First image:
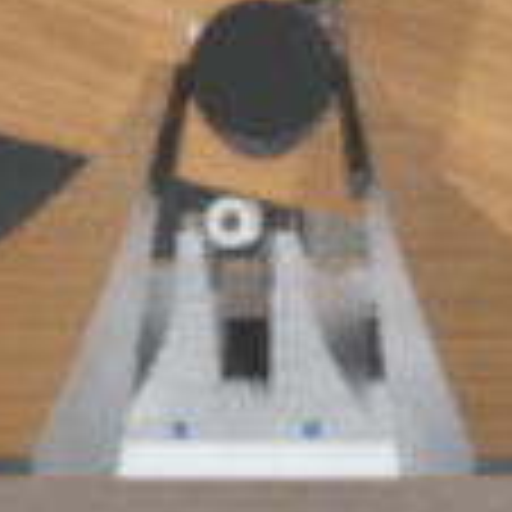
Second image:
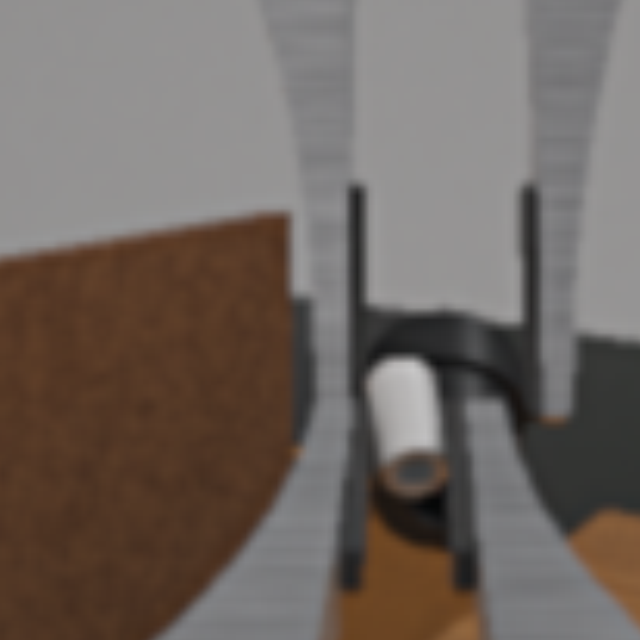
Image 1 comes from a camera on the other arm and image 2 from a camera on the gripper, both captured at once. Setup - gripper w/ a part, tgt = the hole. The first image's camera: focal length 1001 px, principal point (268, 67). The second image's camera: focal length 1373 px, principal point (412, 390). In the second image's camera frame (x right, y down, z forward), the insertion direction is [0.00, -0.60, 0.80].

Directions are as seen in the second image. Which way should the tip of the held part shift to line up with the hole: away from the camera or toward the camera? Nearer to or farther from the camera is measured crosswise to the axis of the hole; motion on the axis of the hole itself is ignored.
Away
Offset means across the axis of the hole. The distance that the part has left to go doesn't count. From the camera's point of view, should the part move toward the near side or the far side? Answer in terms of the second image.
Toward the far side.
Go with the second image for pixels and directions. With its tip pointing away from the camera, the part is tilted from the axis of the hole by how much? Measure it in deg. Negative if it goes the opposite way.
-8
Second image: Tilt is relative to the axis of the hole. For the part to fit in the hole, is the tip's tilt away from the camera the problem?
No
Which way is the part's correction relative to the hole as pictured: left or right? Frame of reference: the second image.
Right
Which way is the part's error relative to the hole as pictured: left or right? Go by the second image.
Left
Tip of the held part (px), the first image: (229, 222)
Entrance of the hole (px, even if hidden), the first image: (263, 106)
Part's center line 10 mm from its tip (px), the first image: (239, 219)
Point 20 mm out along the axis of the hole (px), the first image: (263, 128)
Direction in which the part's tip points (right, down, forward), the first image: [-0.13, -0.11, -0.98]
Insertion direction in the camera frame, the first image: [0.00, -0.25, -0.97]
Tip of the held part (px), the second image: (399, 383)
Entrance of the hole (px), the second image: (446, 498)
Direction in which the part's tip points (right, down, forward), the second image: [-0.13, -0.70, 0.70]
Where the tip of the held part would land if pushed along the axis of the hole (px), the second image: (400, 373)
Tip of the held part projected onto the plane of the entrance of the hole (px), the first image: (228, 221)
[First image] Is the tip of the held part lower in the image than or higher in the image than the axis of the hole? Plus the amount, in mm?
20 mm lower
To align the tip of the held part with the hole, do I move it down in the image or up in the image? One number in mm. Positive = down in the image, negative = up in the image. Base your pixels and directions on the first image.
-20
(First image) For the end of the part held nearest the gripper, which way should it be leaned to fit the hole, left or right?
left
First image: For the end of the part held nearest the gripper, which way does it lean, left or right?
right
